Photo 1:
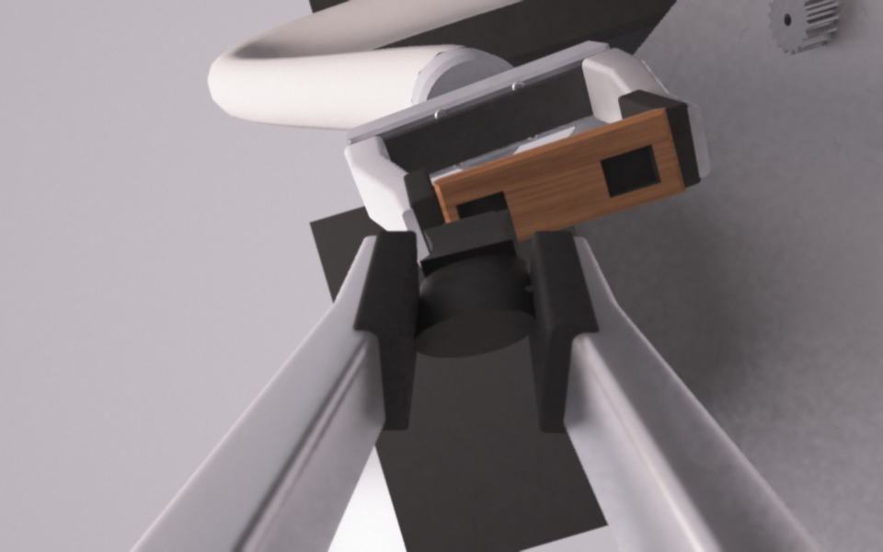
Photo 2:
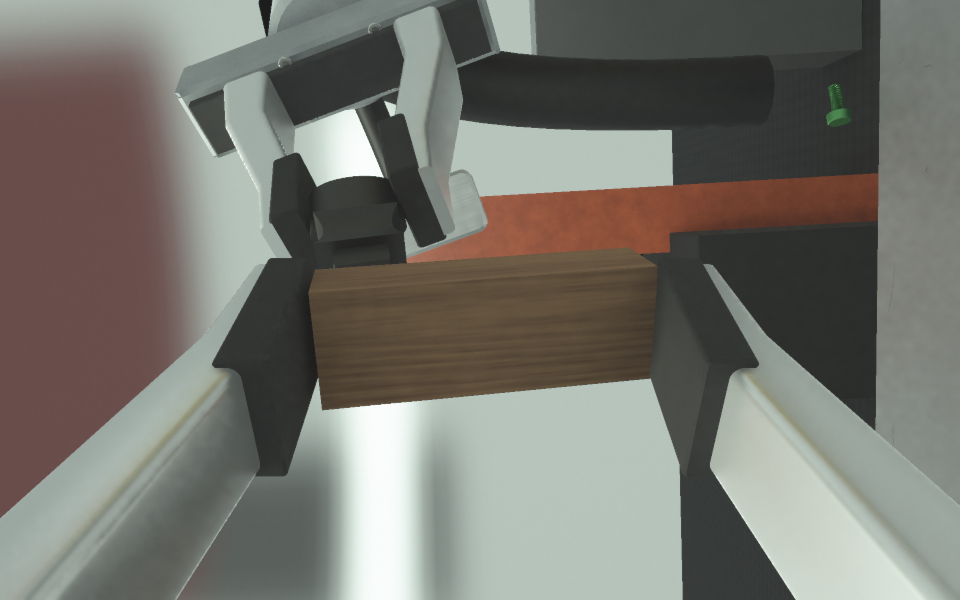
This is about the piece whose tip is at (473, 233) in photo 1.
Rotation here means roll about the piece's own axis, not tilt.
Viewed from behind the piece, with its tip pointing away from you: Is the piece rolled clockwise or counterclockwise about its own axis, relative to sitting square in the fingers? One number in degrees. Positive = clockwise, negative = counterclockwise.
-16
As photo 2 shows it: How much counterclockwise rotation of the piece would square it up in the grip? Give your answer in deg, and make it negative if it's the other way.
16
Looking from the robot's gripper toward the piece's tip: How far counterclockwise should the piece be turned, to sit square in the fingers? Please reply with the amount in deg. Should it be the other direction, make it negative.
-16
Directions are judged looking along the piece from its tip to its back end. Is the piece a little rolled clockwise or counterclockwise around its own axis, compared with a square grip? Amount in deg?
clockwise, 16°
